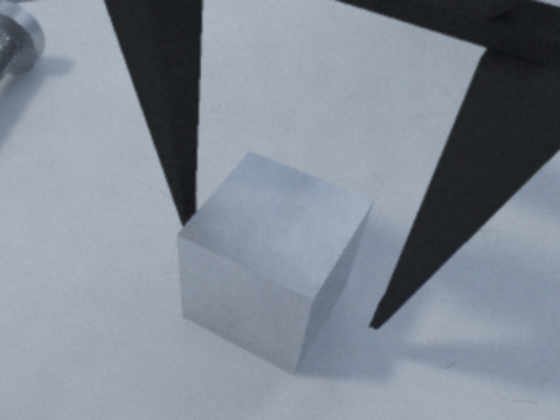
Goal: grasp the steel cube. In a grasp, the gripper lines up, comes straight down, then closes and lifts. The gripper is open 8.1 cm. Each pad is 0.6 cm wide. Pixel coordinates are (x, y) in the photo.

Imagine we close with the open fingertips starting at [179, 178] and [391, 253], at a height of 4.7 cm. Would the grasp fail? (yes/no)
no
